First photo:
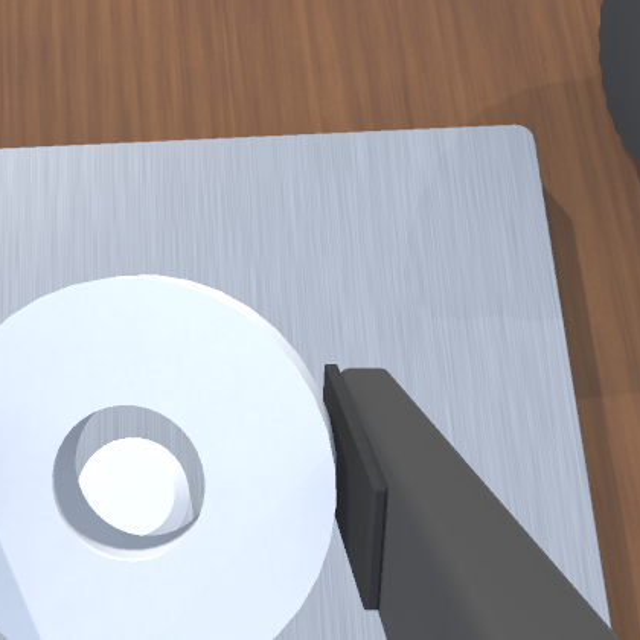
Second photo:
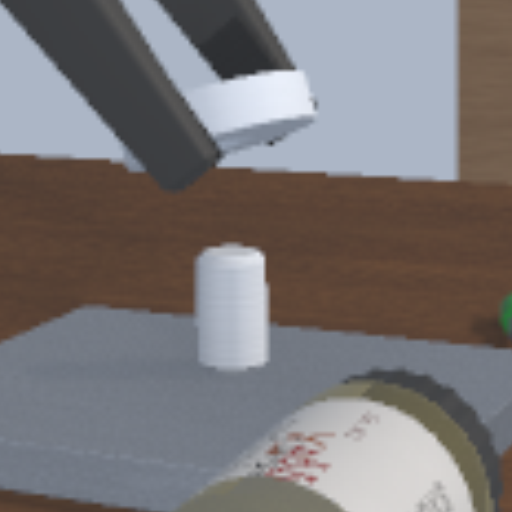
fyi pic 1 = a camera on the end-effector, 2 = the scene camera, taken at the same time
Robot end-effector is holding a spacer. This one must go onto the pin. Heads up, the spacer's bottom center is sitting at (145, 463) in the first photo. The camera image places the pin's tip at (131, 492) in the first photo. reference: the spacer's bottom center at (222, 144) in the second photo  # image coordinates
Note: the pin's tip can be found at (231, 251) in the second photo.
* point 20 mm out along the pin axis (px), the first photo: (119, 471)
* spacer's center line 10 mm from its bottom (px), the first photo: (130, 480)
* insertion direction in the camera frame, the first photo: [0.07, 0.35, 0.93]
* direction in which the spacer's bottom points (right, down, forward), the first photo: [0.18, 0.01, 0.98]
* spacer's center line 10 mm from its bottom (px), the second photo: (211, 105)
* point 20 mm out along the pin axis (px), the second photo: (230, 169)
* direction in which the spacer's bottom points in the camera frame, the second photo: [0.26, 0.94, -0.23]
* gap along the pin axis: 2.65 cm
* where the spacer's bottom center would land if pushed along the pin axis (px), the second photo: (223, 253)
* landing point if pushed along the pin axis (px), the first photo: (156, 492)

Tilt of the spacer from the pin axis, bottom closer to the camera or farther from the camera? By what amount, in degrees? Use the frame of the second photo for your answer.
15 deg closer

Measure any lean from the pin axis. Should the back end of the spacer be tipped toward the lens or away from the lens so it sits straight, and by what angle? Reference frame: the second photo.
Toward the lens, 15°

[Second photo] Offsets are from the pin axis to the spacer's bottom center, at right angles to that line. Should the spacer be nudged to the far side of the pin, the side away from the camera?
Yes

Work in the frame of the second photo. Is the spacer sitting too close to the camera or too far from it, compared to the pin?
Too close

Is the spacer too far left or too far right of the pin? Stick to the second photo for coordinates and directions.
left

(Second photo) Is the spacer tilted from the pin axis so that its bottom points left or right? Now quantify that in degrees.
15 deg right
